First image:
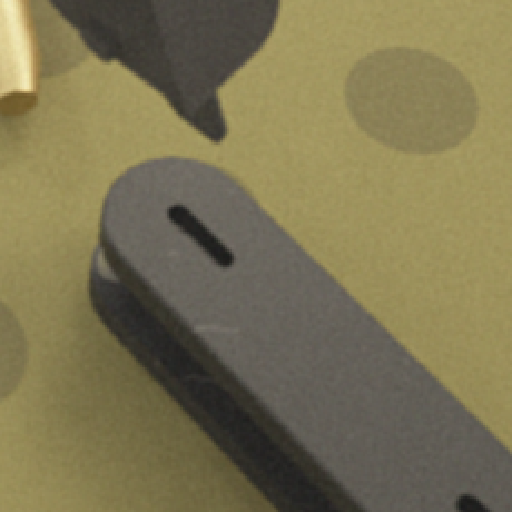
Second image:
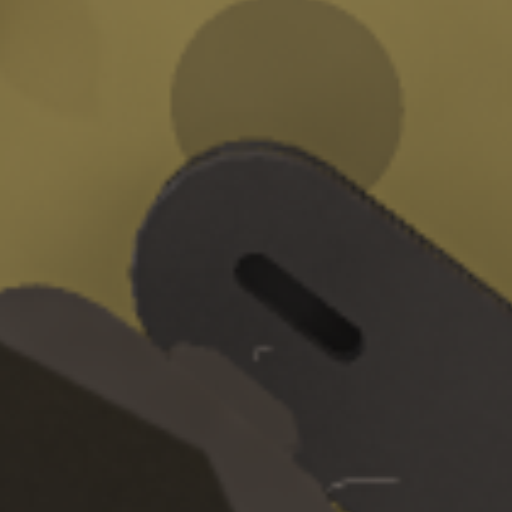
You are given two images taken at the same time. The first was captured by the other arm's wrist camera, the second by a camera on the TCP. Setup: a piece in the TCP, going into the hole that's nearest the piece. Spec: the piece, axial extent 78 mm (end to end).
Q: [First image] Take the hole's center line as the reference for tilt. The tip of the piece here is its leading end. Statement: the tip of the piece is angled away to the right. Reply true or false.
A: true

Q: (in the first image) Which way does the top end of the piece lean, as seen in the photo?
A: Left

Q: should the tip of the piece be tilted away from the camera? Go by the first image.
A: no

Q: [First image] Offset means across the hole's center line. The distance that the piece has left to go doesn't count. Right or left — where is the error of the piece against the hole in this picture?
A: Left

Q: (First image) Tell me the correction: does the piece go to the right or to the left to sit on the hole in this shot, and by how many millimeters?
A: To the right, 3.6 millimeters

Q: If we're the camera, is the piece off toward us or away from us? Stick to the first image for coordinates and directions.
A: toward us

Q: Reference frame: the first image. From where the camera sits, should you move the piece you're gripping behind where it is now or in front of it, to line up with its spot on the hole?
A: Behind

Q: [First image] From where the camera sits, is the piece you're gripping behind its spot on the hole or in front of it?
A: In front
